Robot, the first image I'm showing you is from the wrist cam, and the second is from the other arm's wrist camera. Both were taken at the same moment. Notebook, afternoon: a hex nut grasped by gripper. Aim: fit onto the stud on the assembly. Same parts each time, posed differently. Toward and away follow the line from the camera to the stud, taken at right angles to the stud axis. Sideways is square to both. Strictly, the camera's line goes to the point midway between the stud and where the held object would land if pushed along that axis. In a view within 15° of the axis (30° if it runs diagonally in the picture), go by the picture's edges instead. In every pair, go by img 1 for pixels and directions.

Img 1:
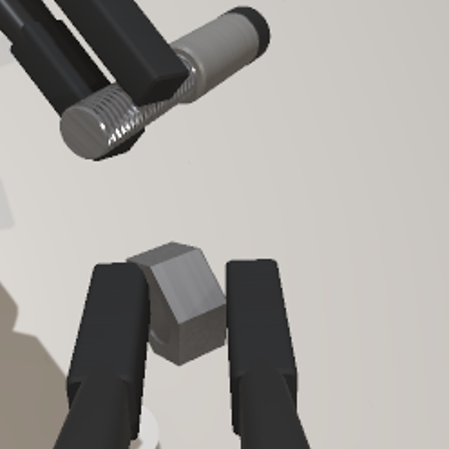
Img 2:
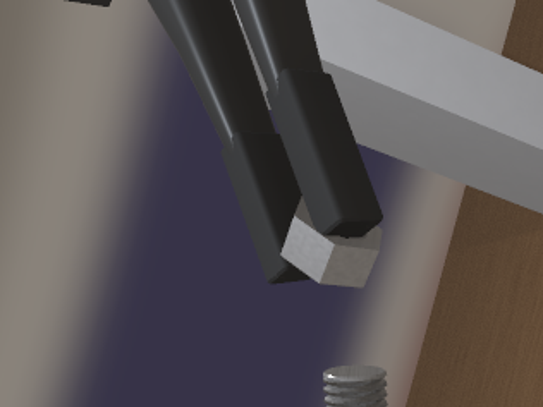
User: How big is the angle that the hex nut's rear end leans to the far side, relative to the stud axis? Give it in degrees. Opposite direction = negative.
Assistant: 27

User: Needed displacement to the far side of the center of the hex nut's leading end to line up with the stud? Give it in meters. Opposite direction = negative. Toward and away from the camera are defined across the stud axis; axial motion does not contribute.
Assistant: 0.0096

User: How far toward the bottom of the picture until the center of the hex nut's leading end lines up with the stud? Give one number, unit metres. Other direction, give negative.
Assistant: -0.0318

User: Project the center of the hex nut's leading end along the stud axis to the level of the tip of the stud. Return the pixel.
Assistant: [237, 248]

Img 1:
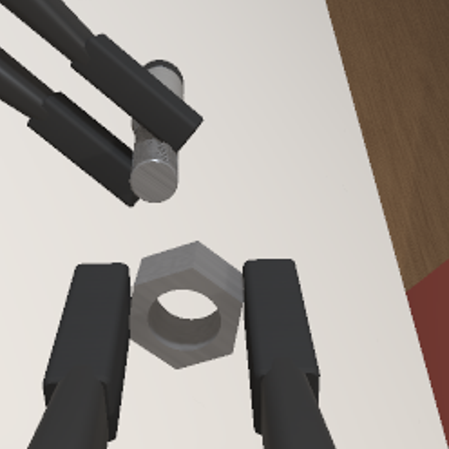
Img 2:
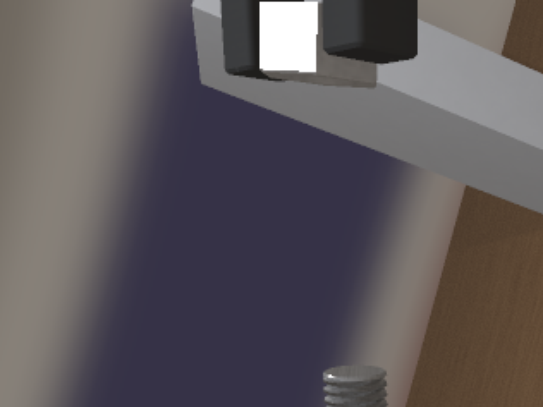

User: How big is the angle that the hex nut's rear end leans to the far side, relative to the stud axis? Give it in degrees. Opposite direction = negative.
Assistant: 1

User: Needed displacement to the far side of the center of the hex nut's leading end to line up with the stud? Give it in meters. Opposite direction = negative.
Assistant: -0.0003

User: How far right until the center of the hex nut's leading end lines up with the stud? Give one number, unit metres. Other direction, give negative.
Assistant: -0.0066

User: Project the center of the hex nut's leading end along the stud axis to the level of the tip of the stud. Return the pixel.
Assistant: [186, 184]
